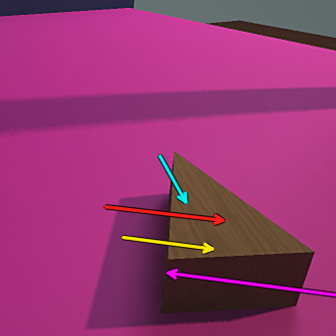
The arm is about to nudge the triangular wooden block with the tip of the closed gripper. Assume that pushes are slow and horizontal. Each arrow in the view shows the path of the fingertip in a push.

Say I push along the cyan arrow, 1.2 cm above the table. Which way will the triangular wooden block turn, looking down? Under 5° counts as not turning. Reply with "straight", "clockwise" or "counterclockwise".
straight
